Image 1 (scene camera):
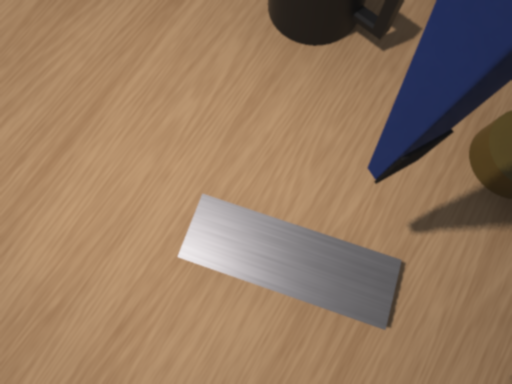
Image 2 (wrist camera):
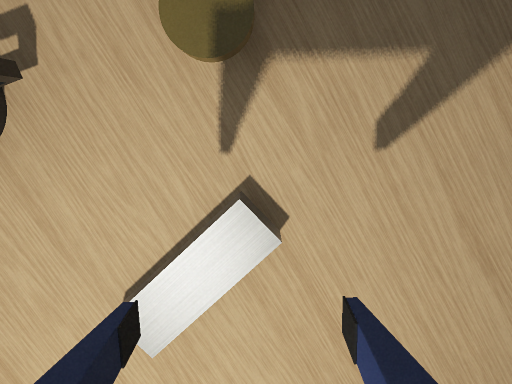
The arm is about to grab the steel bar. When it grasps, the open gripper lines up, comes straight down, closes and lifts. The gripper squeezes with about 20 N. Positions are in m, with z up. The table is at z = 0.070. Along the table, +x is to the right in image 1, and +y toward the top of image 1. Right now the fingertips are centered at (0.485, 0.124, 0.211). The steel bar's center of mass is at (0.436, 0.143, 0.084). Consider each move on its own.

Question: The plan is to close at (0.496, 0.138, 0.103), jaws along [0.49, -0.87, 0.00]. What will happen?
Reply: The fingers miss it, and close on air.

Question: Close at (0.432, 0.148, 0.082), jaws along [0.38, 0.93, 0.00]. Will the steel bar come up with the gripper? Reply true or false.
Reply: true

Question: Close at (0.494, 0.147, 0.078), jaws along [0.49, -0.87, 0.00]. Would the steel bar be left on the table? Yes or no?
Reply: Yes

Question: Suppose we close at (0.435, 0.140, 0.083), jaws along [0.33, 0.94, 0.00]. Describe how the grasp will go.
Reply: It's held firmly, and lifts cleanly.

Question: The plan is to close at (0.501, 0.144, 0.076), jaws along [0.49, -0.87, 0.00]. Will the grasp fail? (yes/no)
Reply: yes

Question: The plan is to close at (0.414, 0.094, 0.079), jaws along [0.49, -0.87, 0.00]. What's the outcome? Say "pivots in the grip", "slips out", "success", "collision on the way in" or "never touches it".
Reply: collision on the way in

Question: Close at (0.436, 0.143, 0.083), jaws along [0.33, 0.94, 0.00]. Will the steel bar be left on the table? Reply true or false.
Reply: false

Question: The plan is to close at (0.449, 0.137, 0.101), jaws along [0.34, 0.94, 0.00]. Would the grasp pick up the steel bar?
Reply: No
